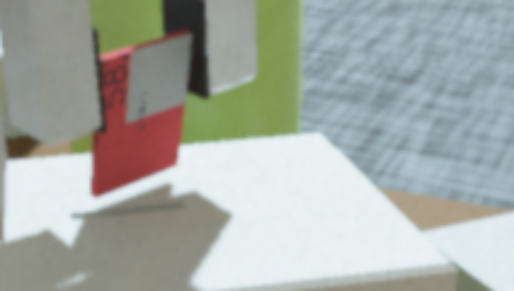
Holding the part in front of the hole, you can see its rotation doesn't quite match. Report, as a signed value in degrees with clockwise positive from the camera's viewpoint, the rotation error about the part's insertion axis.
-28 degrees
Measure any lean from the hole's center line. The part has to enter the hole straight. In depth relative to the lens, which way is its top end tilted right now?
Toward the lens
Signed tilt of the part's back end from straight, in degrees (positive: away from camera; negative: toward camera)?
-6°
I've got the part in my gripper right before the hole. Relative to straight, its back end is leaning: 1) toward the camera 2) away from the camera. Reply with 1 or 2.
1
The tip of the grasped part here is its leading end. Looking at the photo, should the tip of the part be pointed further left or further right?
It should be pointed further right.
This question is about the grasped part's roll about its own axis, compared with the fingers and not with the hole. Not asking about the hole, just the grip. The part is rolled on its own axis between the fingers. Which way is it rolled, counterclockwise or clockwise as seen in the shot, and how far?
Counterclockwise, 7°
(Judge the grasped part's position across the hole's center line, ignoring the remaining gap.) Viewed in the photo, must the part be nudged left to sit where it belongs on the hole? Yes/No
Yes
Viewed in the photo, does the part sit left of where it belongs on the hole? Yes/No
No
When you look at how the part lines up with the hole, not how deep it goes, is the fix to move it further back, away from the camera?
No
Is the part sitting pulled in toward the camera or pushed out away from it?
Pushed out away from the camera, 8.6 mm.
